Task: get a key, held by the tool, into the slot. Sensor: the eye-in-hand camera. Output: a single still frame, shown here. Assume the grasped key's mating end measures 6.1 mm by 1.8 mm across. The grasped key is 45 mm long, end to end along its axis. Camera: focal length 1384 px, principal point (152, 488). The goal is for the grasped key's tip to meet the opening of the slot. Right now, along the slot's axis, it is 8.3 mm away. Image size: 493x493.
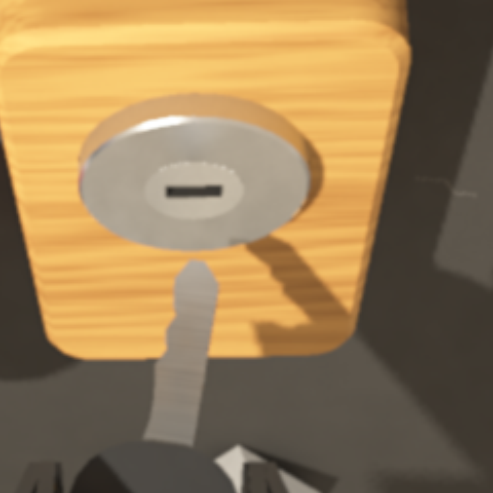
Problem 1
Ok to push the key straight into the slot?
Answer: Not yet. Swing the key's tail end 9 deg right and 4 deg to the far side, pivoting on its tip. Roll it 2 deg counterclockwise, as seen from its tail end. Move the key 3.4 mm to the near side. Then guide it straight in.
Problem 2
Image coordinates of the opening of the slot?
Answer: (194, 191)
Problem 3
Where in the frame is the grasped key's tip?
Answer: (197, 264)
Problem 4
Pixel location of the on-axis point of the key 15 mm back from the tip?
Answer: (179, 370)
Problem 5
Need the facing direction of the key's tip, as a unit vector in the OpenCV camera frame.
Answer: [0.16, -0.89, 0.42]
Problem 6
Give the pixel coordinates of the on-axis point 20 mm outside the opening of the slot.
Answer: (195, 336)
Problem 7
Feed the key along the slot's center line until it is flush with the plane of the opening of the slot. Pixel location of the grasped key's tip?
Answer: (196, 207)
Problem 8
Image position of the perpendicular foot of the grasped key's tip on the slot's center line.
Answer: (194, 250)
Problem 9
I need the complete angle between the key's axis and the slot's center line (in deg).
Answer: 10 deg
